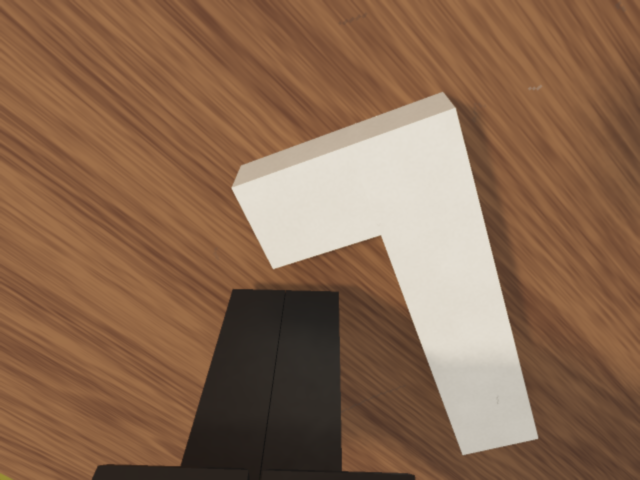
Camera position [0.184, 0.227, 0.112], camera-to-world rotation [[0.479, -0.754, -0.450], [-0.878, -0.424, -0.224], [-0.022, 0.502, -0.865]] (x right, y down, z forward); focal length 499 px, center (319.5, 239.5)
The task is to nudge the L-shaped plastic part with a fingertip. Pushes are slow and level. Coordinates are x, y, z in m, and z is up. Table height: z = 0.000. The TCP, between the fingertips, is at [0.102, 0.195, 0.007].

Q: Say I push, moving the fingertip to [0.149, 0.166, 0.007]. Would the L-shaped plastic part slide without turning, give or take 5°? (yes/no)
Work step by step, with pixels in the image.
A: The push goes from [286, 323] to [481, 238].
In the image, it goes mostly right.
The center of mass is at [427, 282].
The push's line passes above the center of mass.
Pushing right, above the center of mass, turns it clockwise.
Answer: no
